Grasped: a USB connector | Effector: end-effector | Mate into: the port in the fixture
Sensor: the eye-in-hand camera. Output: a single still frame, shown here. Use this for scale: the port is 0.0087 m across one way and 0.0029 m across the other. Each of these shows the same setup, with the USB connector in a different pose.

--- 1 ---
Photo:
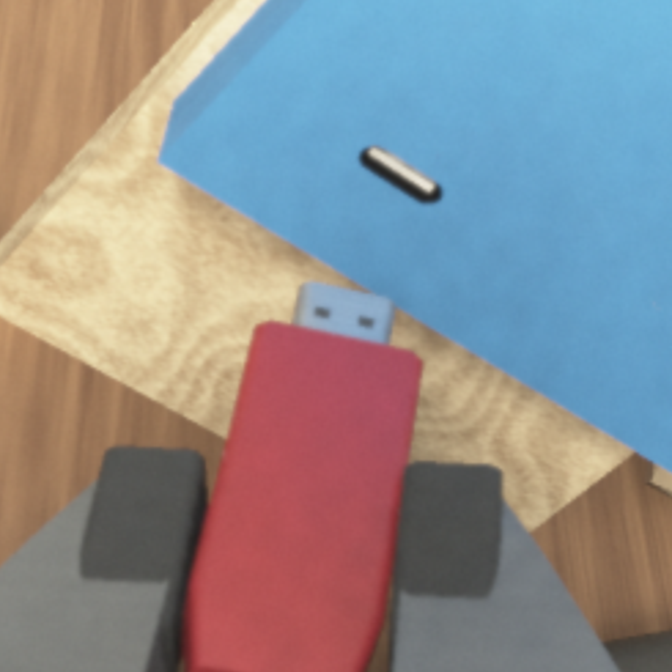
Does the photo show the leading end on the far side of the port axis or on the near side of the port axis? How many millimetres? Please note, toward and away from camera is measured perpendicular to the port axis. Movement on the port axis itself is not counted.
far side, 4.0 mm
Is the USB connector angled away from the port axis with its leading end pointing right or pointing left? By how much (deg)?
right, 3 deg
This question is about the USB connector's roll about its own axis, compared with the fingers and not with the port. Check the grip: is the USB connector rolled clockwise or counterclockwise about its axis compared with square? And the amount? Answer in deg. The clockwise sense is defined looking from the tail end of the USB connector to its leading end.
clockwise, 10 deg
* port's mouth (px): (401, 175)
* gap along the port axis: 11.8 mm

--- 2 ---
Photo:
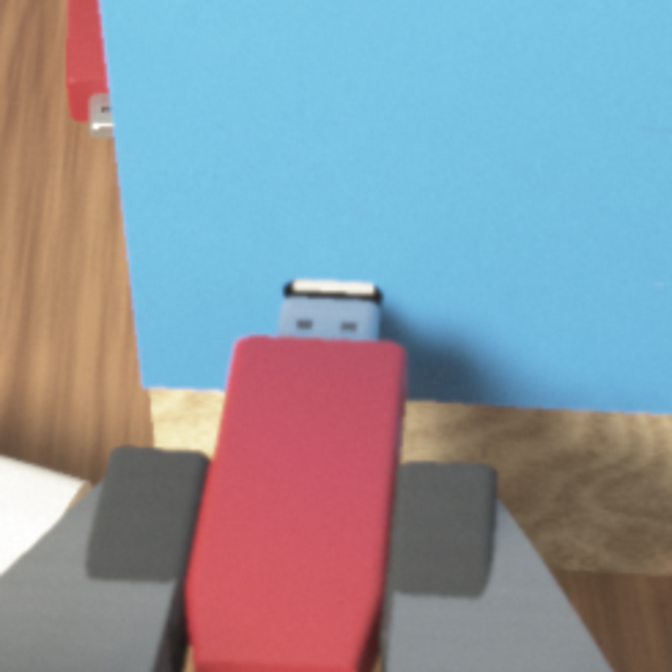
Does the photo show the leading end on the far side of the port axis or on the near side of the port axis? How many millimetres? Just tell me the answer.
0.0 mm
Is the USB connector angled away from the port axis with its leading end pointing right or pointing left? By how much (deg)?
0 deg
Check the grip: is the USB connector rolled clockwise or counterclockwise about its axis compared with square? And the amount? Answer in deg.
0 deg
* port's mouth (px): (332, 293)
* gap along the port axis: 1.7 mm

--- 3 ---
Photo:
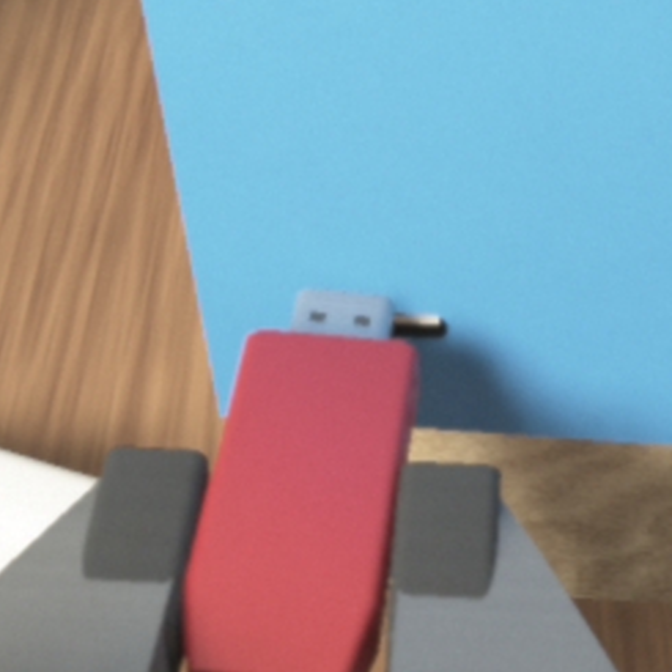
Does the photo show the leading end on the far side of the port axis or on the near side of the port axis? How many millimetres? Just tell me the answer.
near side, 1.8 mm
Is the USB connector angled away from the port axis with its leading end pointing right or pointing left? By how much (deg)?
left, 3 deg
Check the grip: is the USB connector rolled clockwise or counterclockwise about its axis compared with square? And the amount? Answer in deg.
0 deg
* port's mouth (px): (398, 325)
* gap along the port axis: 0.3 mm

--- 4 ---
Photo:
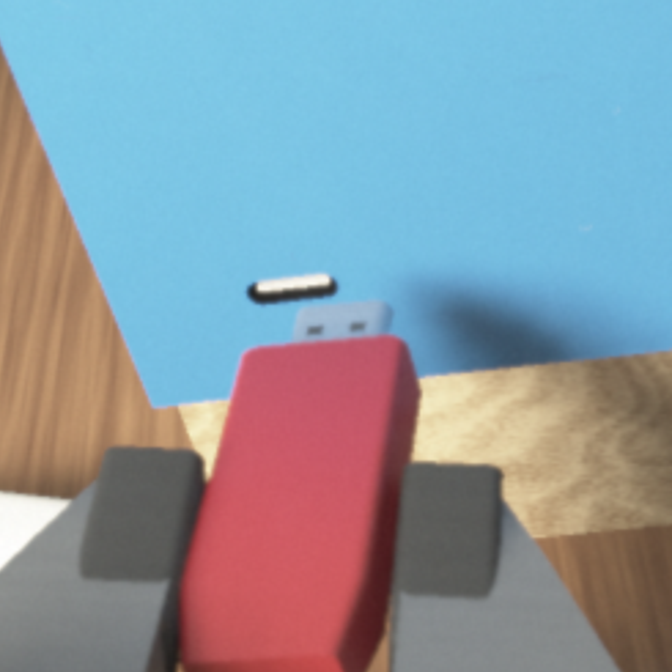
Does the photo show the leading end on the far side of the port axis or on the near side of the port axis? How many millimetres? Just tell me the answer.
near side, 7.8 mm
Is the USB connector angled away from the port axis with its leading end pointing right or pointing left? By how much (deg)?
right, 2 deg
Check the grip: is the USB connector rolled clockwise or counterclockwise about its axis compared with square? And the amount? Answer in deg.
counterclockwise, 13 deg
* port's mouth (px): (292, 289)
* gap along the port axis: 10.3 mm

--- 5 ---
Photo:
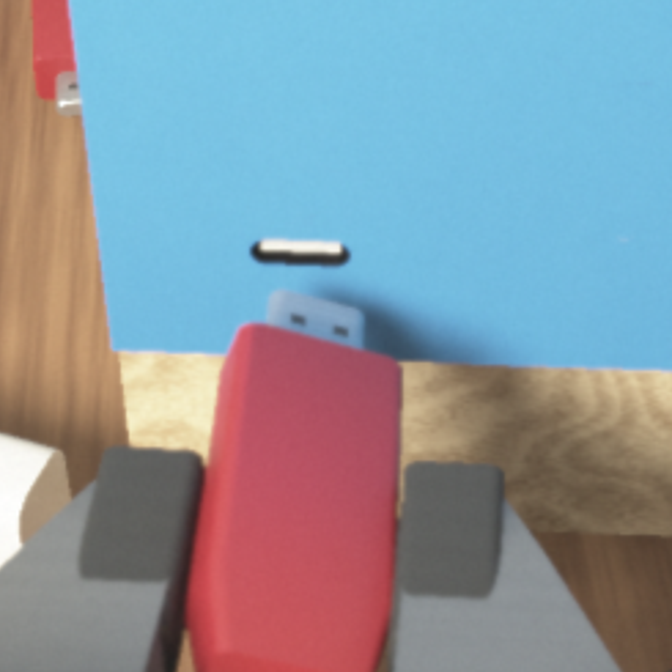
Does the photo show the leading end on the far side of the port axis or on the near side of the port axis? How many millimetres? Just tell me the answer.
far side, 1.4 mm
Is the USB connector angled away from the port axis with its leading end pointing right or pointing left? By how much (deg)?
left, 1 deg
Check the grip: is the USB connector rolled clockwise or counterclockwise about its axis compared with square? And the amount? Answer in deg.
clockwise, 20 deg
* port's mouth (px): (300, 253)
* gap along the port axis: 4.9 mm

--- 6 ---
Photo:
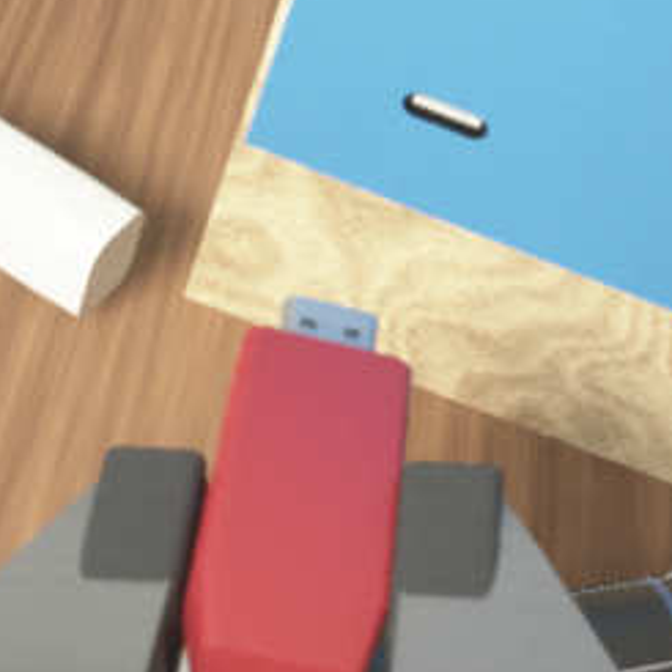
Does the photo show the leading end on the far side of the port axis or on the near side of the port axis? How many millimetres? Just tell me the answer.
far side, 2.5 mm
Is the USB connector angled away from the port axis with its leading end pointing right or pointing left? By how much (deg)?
left, 9 deg
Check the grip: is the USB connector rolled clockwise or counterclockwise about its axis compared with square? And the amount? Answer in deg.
clockwise, 15 deg
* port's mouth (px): (445, 116)
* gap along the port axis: 26.0 mm
